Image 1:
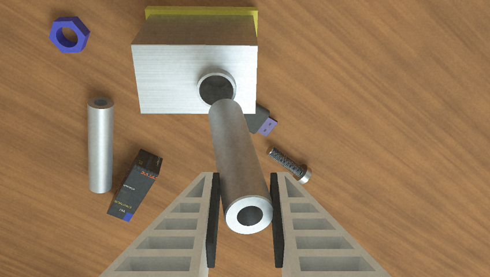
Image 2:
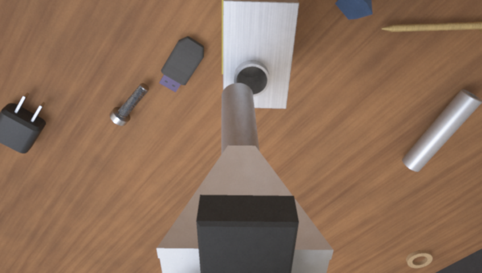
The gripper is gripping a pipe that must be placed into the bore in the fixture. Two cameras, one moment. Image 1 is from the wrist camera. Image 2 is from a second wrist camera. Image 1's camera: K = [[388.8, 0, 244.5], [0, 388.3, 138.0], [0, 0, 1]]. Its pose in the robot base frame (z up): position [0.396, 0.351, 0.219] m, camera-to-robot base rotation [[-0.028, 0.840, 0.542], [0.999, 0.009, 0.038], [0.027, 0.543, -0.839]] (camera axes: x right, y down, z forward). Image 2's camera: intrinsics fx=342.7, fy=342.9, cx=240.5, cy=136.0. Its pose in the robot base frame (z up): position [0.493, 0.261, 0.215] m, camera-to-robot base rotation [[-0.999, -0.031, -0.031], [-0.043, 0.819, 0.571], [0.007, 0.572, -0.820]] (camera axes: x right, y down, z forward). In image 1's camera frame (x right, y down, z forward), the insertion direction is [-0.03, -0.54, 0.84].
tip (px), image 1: [225, 114]
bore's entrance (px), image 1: [216, 91]
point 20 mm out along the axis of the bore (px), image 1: [214, 110]
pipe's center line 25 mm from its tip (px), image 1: [231, 140]
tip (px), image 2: [237, 96]
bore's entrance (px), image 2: [251, 80]
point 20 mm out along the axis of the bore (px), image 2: [253, 98]
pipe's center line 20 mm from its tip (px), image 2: [238, 119]
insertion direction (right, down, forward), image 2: [-0.01, -0.57, 0.82]
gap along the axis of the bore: 9.7 mm
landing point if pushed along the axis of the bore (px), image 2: [237, 88]
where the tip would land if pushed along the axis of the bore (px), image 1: [225, 105]
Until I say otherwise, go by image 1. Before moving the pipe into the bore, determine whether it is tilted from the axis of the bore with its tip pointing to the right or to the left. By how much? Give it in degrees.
7° left
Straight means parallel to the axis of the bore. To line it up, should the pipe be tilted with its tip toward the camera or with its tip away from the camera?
Tilt it 3° with its tip toward the camera.
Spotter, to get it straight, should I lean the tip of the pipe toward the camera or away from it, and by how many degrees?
Toward the camera, 3°
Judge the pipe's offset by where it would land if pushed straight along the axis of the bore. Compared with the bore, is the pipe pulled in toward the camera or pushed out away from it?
Pushed out
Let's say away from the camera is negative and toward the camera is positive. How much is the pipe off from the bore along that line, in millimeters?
-7.6 mm
